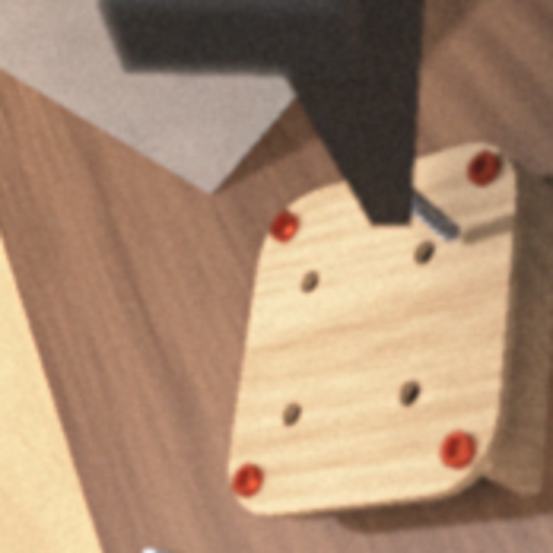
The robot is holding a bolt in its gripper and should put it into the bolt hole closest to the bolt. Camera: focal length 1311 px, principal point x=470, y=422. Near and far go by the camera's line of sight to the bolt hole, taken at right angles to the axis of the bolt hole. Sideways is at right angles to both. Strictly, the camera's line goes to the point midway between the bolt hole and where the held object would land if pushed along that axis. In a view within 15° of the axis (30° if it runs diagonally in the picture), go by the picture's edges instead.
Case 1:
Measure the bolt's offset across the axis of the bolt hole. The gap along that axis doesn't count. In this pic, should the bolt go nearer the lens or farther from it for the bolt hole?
Farther

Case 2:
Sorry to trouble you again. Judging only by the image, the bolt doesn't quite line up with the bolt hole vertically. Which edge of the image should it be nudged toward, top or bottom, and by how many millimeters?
Bottom, 4.4 mm

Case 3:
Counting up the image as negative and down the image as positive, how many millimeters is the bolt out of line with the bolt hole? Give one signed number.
-4.4 mm
